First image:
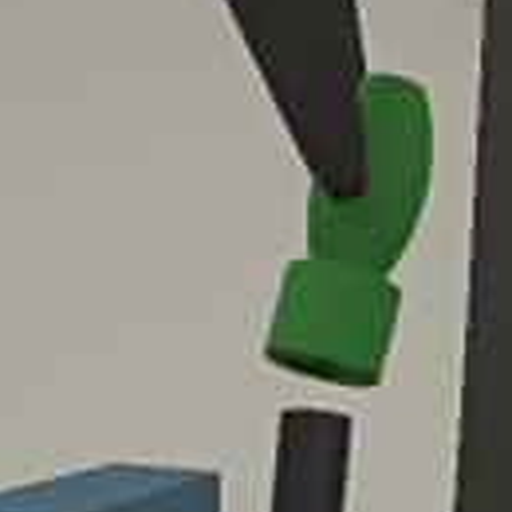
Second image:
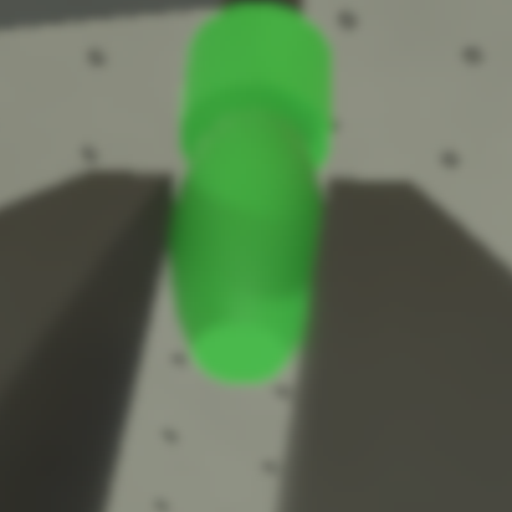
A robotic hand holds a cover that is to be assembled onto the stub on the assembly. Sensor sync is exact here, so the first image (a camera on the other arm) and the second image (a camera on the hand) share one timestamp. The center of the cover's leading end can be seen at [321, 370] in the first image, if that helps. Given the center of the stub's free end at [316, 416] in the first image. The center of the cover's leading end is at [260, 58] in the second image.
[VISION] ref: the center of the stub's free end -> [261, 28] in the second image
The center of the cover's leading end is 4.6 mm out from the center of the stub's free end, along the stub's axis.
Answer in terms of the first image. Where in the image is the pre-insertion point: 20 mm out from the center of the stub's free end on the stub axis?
[334, 224]
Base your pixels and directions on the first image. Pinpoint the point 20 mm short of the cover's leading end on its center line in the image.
[369, 184]
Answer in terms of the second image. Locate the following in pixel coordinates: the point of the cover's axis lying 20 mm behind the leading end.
[248, 238]
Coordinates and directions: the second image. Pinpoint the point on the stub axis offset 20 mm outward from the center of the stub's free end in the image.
[251, 168]
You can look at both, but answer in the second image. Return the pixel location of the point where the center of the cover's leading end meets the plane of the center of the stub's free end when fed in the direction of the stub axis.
[262, 28]
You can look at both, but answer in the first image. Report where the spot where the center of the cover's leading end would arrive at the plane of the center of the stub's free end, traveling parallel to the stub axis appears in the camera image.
[316, 416]
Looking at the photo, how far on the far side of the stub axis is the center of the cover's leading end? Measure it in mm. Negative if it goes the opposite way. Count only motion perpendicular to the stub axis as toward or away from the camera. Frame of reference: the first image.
0.0
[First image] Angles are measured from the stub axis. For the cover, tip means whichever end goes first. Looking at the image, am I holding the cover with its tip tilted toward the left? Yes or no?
Yes
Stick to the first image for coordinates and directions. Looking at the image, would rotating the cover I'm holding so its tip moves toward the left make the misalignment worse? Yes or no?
Yes
